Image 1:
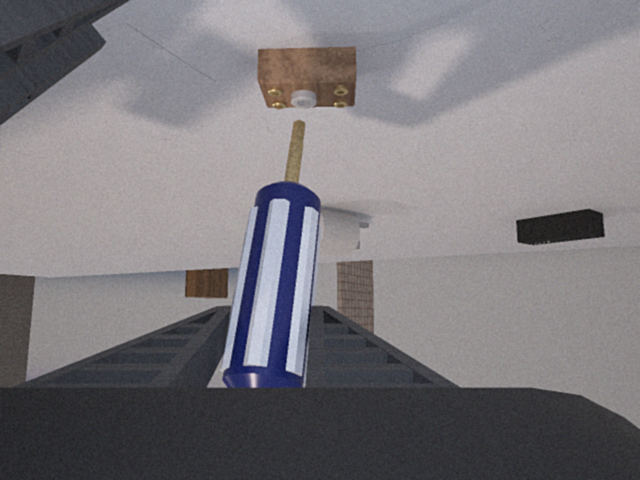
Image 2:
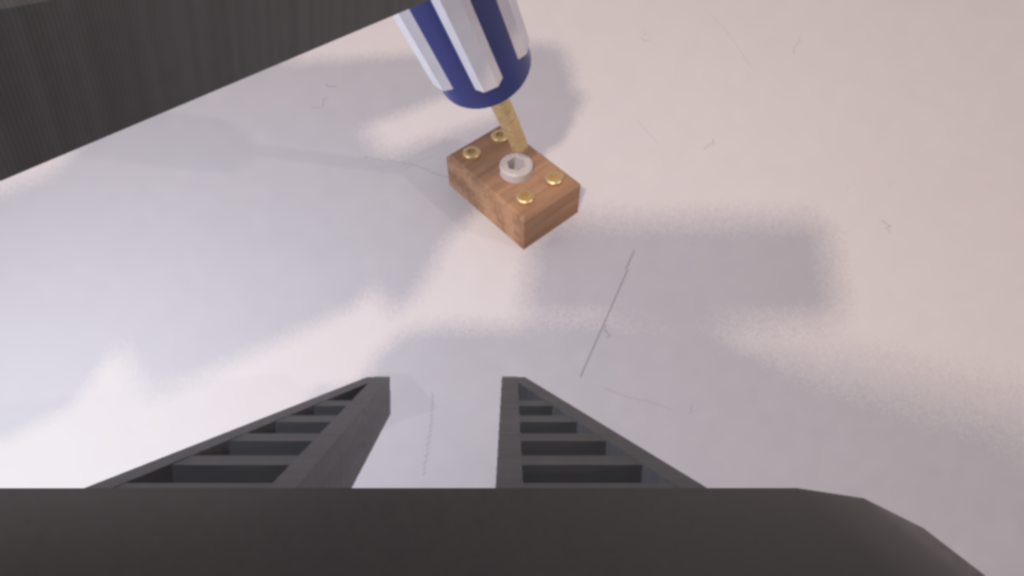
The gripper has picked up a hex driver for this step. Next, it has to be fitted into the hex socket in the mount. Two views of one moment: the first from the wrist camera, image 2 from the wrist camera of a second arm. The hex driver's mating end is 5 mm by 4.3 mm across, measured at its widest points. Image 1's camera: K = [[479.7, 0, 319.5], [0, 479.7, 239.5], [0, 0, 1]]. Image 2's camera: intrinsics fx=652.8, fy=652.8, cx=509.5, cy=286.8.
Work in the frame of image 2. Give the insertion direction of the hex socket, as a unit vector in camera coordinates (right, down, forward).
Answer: [0.01, 0.58, 0.81]
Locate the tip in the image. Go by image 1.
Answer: x=299, y=123
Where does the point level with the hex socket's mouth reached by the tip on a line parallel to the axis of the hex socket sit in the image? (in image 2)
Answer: x=519, y=166
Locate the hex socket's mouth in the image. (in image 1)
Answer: x=303, y=103
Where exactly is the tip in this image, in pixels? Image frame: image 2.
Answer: x=519, y=145
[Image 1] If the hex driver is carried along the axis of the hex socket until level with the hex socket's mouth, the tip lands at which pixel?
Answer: x=299, y=103
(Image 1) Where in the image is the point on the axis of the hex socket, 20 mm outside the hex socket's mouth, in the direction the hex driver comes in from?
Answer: x=303, y=155
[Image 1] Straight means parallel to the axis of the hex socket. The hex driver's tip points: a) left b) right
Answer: b
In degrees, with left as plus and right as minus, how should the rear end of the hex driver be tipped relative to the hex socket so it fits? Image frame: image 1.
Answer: -6°
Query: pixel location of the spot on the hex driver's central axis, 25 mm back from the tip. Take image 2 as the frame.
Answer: x=495, y=93
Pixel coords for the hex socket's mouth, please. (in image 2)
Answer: x=516, y=163
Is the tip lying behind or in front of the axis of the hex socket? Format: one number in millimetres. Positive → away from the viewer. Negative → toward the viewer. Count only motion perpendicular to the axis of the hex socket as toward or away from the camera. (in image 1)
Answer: 0.1
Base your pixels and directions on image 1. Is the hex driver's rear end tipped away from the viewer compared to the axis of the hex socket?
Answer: No
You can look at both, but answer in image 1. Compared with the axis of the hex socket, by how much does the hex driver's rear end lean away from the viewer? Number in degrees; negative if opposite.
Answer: -21
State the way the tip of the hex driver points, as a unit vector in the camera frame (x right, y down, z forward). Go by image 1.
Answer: [0.08, -0.86, 0.50]
